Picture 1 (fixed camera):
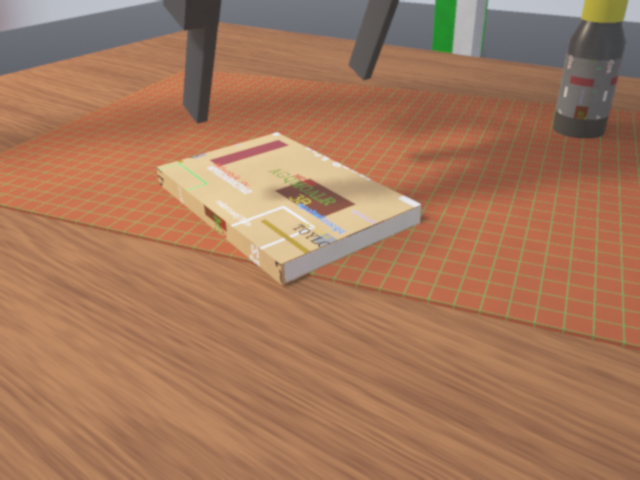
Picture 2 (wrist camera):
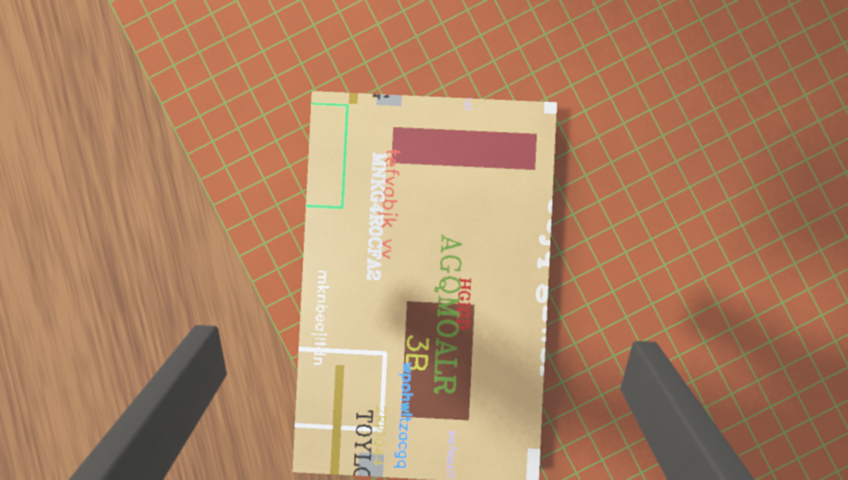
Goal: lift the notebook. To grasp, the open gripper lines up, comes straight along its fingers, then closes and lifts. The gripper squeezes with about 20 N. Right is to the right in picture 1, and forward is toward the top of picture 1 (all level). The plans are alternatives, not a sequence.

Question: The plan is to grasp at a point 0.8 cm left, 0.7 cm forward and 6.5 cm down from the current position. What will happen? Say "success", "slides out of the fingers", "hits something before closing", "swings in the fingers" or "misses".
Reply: success

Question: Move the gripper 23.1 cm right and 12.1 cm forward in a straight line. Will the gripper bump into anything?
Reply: Yes

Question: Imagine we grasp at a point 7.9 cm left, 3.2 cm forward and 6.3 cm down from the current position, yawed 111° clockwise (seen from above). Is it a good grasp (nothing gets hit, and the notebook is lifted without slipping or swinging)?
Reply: No.

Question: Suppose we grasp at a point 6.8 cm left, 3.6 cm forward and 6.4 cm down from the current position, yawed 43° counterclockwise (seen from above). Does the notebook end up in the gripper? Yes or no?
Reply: No

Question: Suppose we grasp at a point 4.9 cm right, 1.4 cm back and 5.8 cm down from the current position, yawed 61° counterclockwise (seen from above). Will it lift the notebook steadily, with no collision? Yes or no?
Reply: No

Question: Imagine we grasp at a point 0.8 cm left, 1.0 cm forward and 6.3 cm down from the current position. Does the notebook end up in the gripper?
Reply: Yes.

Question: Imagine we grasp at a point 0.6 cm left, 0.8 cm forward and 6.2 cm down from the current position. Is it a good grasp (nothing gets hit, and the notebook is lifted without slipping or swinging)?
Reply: Yes

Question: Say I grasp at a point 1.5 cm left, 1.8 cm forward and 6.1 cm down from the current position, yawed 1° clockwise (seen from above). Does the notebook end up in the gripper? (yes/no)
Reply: yes

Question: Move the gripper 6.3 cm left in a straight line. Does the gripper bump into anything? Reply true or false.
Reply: false

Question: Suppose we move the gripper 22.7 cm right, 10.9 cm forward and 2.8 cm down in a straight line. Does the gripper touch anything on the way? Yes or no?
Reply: Yes

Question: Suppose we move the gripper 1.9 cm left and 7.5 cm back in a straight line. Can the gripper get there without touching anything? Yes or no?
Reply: Yes

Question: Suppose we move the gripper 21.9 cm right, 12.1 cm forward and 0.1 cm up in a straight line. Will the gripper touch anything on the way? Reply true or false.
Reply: true
